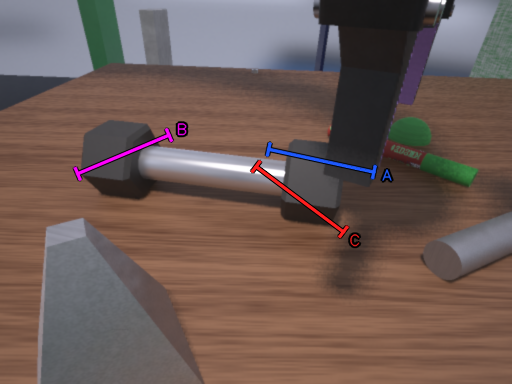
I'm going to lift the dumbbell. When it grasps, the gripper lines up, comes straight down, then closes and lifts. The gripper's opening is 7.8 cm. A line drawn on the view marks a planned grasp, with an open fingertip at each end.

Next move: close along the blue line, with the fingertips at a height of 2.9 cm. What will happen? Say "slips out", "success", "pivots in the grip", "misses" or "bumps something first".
slips out
